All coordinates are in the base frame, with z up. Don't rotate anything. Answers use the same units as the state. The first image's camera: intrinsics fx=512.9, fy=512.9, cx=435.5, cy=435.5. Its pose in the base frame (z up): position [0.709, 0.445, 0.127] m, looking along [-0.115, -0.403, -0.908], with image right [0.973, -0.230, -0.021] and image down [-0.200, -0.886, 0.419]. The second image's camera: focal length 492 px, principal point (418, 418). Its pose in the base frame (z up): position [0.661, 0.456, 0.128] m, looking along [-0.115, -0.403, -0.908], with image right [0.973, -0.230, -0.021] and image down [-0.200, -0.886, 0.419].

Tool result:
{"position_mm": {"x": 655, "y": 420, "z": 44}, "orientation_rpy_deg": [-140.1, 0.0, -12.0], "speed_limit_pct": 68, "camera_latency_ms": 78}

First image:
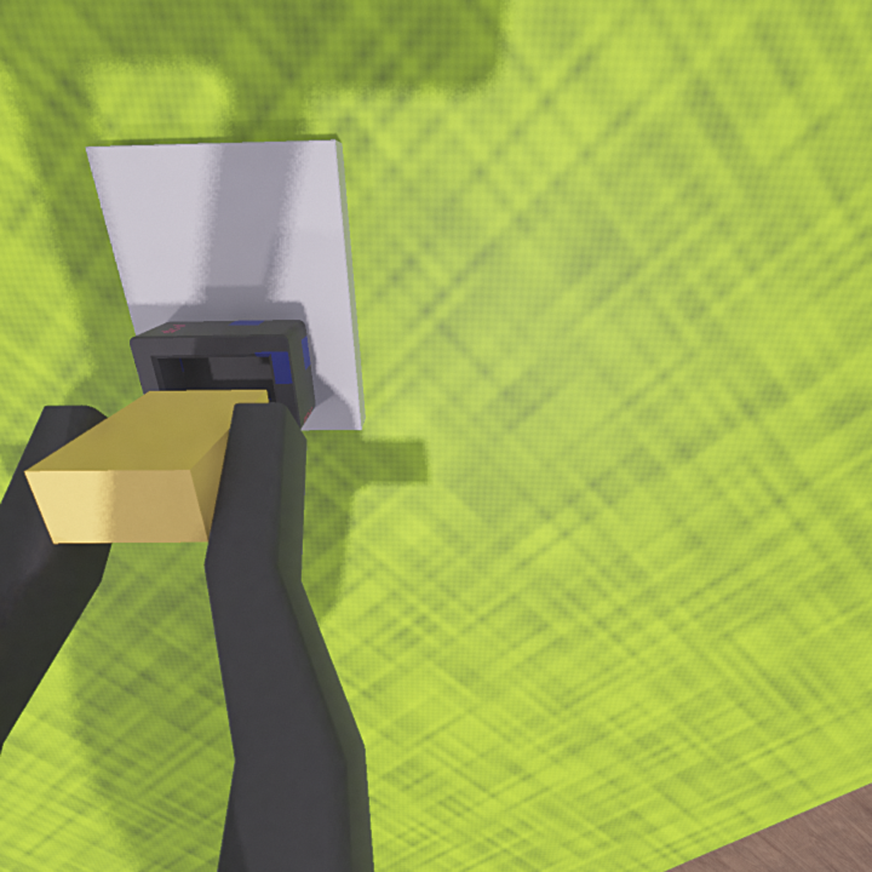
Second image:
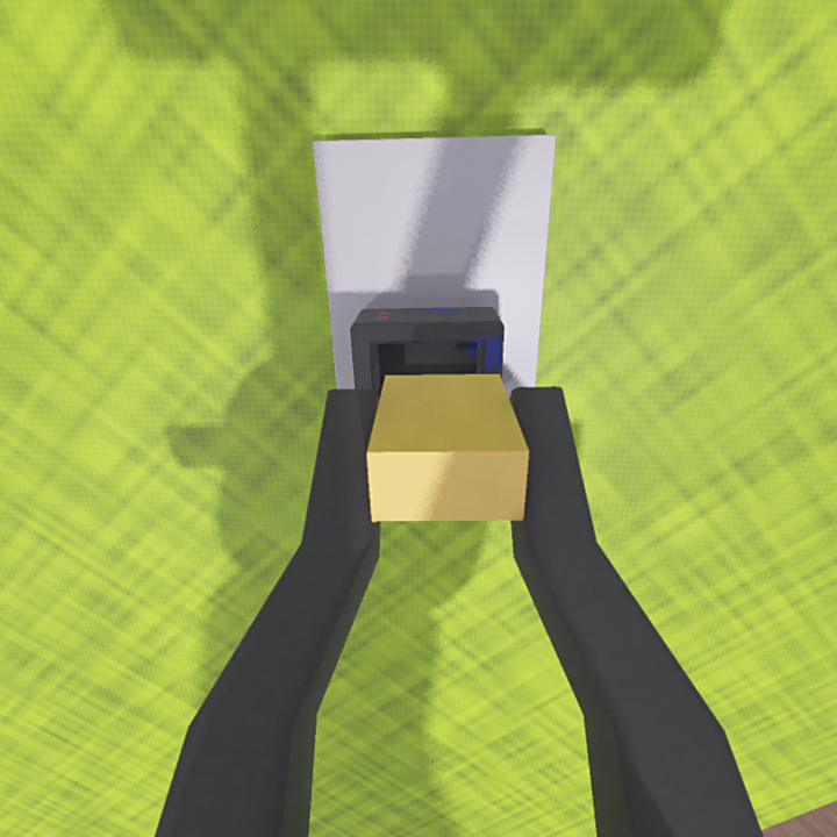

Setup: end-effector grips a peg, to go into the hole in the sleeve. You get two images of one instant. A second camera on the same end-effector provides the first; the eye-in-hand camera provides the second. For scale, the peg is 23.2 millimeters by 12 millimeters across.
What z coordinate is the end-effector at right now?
44 mm
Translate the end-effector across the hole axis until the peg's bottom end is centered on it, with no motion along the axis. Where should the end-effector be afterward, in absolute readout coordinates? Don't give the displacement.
{"x": 653, "y": 424, "z": 44}
